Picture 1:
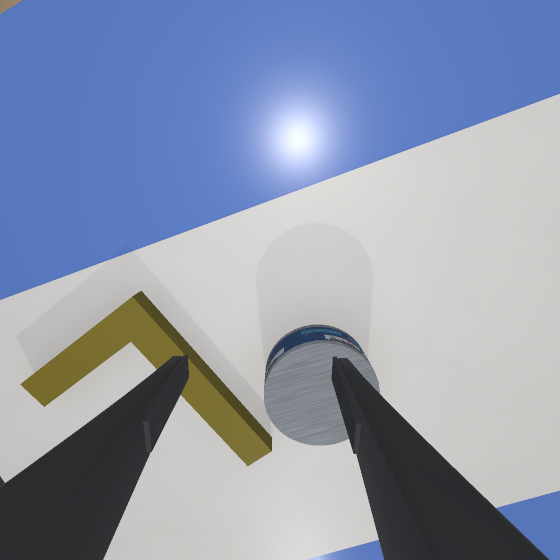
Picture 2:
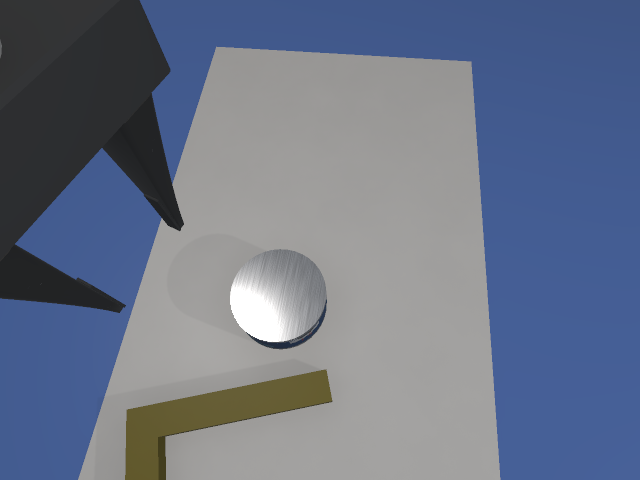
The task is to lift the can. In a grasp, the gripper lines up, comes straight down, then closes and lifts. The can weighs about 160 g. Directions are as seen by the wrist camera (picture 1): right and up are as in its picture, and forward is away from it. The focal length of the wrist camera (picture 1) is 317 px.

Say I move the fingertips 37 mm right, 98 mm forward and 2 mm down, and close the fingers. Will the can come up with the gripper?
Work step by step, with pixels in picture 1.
Open fingertips: [278, 333] and [360, 334]
Their height above the table: 23 mm
Way in: clear.
The fingers overlap it by 12 mm from their tips.
They only catch its edge, so the first finger pushes it aside.
Answer: No.
